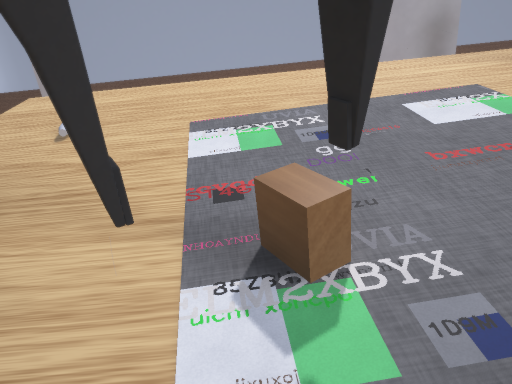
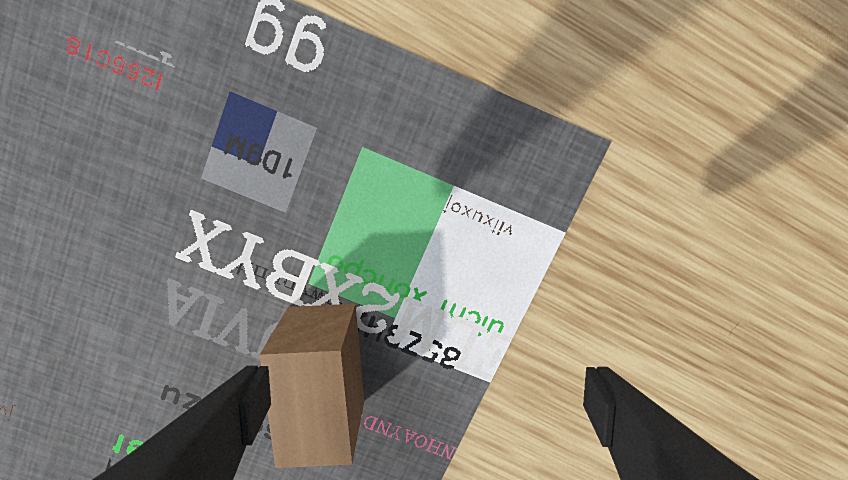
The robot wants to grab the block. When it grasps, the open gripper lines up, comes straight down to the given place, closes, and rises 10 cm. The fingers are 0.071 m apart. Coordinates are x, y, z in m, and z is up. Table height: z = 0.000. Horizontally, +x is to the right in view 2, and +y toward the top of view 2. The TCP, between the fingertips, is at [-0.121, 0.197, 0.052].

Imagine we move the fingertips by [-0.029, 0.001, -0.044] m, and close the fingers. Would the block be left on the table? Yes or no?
No

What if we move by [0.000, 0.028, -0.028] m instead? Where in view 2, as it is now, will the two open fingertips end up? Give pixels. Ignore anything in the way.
[290, 235] and [564, 235]
